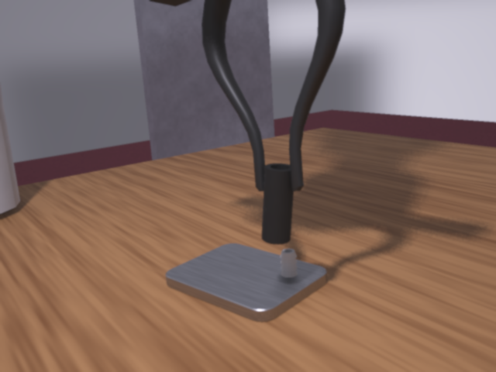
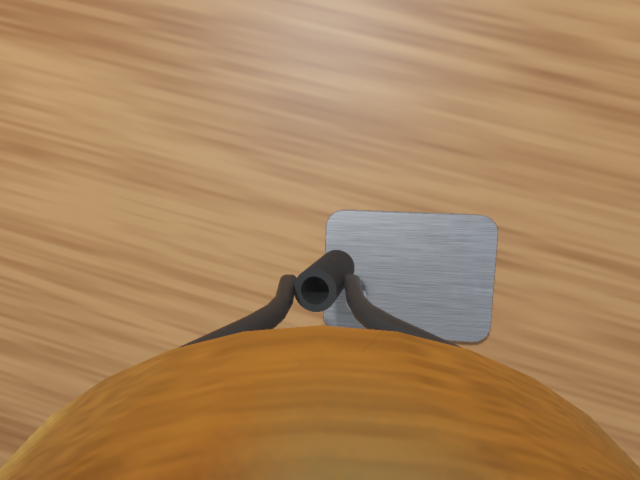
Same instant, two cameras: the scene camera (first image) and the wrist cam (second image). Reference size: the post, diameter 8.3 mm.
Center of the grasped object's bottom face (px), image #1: [275, 238]
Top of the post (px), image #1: [288, 251]
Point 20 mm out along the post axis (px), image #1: [286, 213]
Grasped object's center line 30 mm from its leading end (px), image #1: [279, 176]
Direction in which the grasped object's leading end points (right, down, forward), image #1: [-0.04, 0.95, 0.29]
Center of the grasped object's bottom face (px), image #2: [337, 267]
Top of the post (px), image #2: [355, 304]
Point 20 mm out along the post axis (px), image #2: [352, 318]
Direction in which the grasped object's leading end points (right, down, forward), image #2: [0.23, -0.15, 0.96]
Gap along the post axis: 13.6 mm
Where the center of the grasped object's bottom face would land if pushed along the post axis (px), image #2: [340, 261]
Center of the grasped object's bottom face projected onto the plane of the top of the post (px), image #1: [277, 266]
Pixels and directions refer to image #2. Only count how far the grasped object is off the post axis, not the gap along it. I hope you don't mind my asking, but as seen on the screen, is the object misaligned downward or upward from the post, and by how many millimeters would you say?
Upward, 17.6 mm
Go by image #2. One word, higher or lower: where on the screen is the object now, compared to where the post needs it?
higher
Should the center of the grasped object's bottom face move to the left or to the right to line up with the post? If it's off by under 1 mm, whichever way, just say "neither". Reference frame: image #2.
Right
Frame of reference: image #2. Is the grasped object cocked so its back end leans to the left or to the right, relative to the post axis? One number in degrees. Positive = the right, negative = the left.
-6.0
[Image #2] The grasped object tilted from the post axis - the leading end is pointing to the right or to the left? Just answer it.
Right
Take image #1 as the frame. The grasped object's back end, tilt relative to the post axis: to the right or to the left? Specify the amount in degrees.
Right, 5.9 deg
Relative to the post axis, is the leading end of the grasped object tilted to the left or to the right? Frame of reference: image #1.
Left
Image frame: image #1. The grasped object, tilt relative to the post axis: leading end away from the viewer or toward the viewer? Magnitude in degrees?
Away, 2.1 deg
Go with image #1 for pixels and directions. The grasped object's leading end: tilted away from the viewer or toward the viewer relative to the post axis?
Away
